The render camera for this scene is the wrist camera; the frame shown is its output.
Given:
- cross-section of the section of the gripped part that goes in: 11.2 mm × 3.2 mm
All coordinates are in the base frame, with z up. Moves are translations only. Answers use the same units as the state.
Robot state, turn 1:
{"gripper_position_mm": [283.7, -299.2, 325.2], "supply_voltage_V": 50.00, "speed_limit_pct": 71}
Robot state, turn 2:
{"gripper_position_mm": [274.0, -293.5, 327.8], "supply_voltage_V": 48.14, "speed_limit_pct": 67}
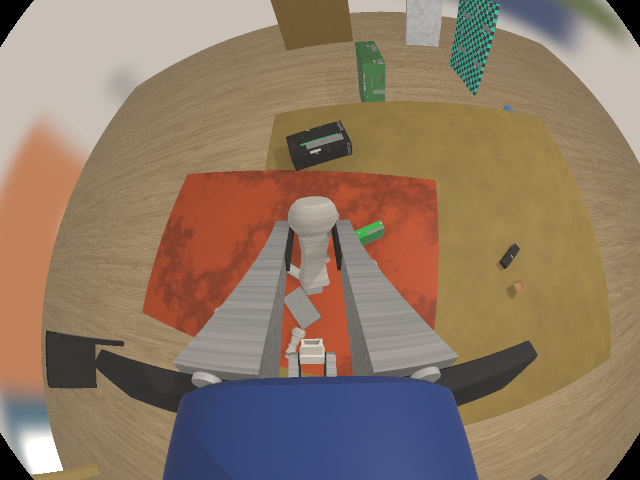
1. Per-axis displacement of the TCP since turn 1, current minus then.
[-9.7, 5.7, 2.6]
